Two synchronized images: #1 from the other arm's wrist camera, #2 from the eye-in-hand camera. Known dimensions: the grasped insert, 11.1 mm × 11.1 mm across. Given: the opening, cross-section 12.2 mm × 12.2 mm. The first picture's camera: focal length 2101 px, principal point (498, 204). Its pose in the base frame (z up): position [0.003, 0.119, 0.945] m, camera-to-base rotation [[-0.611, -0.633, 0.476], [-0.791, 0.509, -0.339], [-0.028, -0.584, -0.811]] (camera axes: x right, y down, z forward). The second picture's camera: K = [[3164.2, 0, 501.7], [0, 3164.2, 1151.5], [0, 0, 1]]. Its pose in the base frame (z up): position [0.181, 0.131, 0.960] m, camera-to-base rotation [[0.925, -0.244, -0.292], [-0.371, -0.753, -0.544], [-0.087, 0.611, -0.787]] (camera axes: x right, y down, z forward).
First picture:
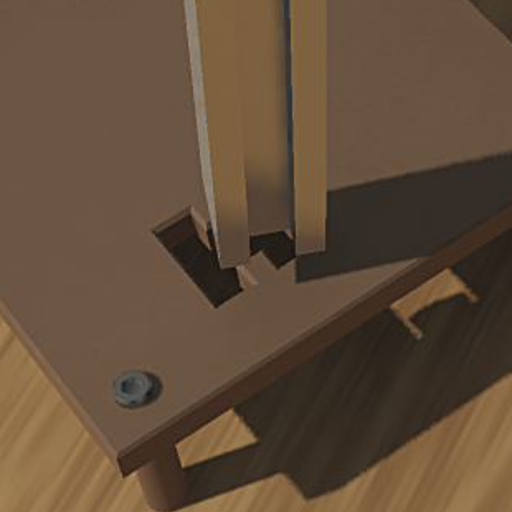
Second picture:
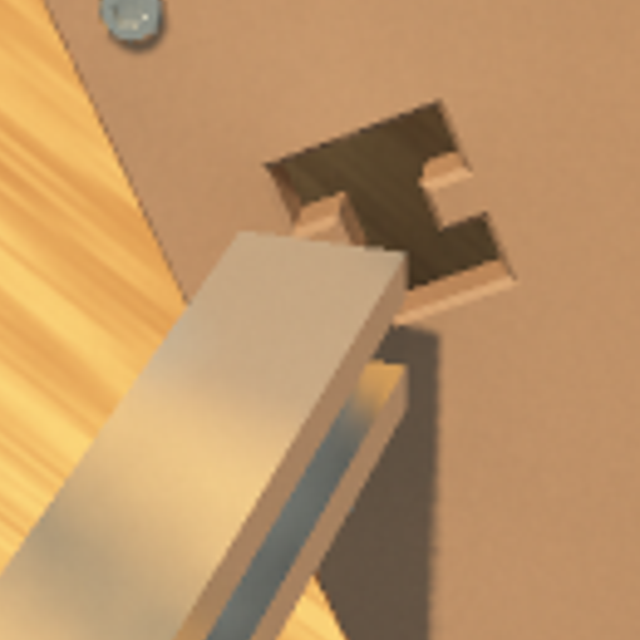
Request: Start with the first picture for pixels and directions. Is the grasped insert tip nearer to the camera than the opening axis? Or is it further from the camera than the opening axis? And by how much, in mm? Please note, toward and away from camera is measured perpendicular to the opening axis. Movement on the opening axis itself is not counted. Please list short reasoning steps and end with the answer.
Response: The first picture: leading end at (263, 215), opening at (234, 237)
The second picture: leading end at (326, 318), opening at (388, 226)
Let g be the gap along the axis, d the offset away from the first picture's camera, and s the offset to the right in the first picture
s ≈ 3.6 mm
In the first picture it looks 1.6 mm out along the axis: 0.59 g + 0.81 d - 0.01 s = 1.6
In the second picture it looks -2.2 mm across the axis (right is positive): 0.96 d + 0.27 s = -2.2
Solving: g = 7.3 mm, d = -3.3 mm
Answer: Nearer, 3.3 mm

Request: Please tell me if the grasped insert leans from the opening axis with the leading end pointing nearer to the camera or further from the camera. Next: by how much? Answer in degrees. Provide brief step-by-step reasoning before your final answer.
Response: If it were straight, the grasped insert would be seen about 36° from end-on
It's seen about 28° from end-on
Its back end leans 36 - 28 = 8° nearer to the camera, so its leading end points further from the camera
Answer: Further, 8°

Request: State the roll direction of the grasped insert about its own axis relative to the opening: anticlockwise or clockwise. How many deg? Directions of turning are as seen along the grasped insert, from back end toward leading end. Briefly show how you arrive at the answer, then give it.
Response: Across its leading end, its midline runs from (215, 224) to (311, 207)
Matched to the opening, that would run from (223, 240) to (303, 191)
So it's rolled about 24° clockwise
Answer: Clockwise, 24°

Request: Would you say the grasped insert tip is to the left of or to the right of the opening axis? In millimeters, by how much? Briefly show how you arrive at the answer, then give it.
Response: Leading end at (263, 215), opening at (234, 237)
Gap along the axis ≈ 7.2 mm
Pushed straight in, it lands at (271, 254)
Its miss has a component of 33.1 px to the right
Scale that way ≈ 9.27 px/mm
Offset = 33.1 / 9.27 = 3.6 mm
Answer: Right, 3.6 mm

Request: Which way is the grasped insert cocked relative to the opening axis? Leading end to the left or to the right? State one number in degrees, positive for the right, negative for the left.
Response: -4

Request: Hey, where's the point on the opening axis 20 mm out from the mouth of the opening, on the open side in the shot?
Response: (208, 124)

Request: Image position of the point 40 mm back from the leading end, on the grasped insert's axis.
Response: (252, 6)

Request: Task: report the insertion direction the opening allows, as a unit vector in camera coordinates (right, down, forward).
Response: [0.03, 0.58, 0.81]

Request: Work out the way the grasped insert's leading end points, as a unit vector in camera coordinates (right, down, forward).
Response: [-0.07, 0.47, 0.88]

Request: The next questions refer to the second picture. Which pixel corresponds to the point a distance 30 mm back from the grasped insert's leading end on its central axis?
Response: (181, 550)

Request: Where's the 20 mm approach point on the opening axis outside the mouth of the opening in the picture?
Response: (351, 350)

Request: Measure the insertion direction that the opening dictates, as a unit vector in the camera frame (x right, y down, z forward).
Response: [0.09, -0.61, 0.79]

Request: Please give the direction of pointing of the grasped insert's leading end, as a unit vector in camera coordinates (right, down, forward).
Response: [0.24, -0.64, 0.73]

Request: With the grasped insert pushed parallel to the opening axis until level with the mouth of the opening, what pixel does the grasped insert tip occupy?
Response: (340, 274)
